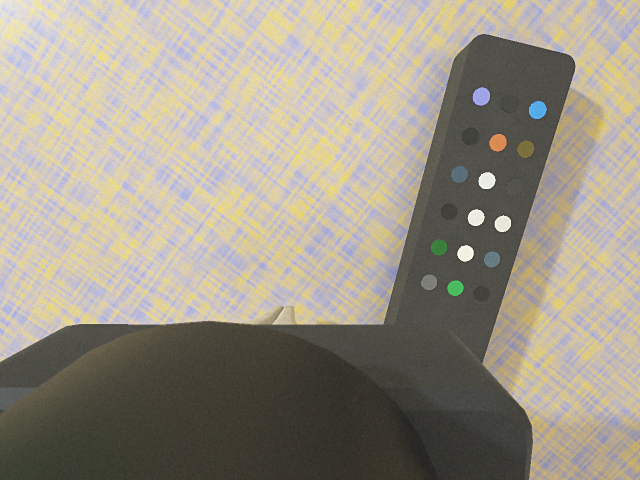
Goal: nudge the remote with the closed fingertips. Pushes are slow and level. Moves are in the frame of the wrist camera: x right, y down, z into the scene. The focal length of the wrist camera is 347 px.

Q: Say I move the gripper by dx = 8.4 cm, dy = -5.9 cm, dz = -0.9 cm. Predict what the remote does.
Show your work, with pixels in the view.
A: The push goes from (284, 310) to (474, 178).
In the view, it goes mostly right.
The center of mass is at (459, 241). Projected to the push's height, it's at (463, 242).
The push's line passes above the center of mass.
Pushing right, above the center of mass, turns it clockwise.
Answer: It slides, and turns clockwise by about 15° (seen from above).

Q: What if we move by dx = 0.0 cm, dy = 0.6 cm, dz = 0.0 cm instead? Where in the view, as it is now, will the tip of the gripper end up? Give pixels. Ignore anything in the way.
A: (284, 323)
